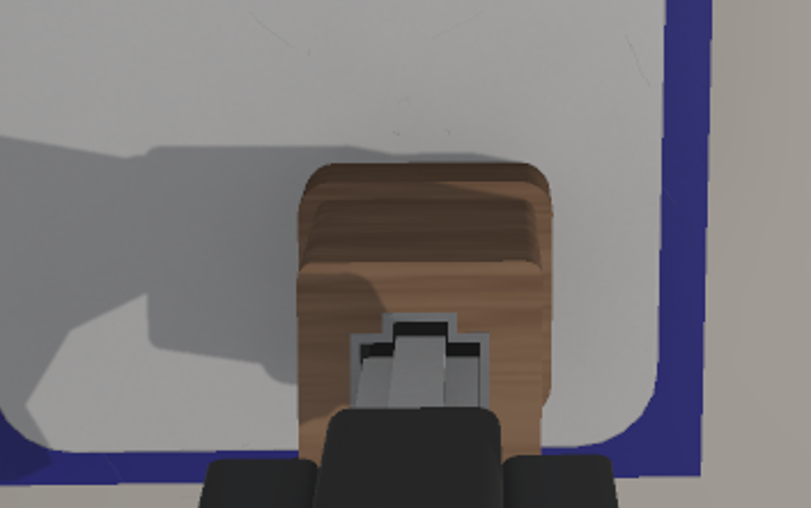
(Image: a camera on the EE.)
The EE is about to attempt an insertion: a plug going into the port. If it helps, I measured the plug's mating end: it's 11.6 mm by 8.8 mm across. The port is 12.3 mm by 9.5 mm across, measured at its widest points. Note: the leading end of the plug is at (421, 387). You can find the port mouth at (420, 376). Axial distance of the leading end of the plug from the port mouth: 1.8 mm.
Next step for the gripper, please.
It's lined up and straight, so slide it straight in.
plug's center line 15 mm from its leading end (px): (414, 478)
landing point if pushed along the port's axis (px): (421, 377)
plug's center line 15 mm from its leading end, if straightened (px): (414, 477)
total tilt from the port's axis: 0°
